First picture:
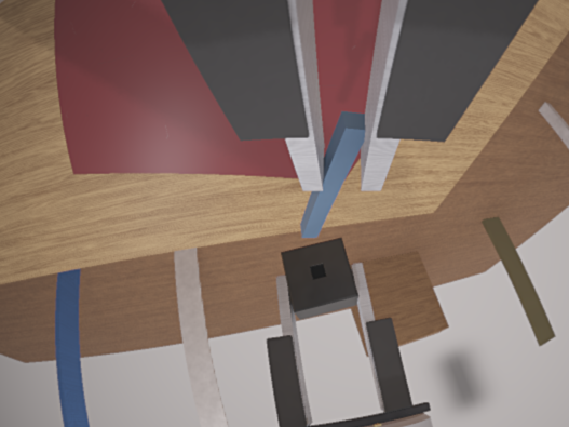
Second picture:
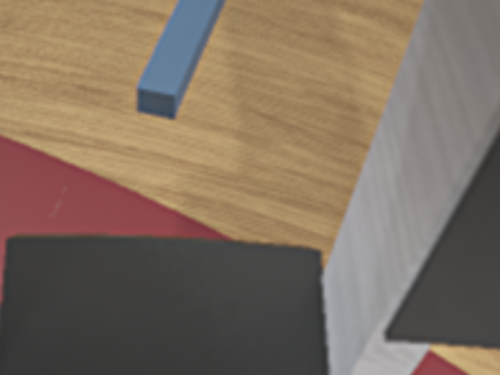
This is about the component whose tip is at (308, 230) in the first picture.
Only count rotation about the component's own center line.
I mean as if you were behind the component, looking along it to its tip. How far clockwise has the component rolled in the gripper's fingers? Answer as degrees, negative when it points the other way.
-10

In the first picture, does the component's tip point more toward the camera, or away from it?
away

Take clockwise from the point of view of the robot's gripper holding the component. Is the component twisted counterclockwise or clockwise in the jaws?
counterclockwise
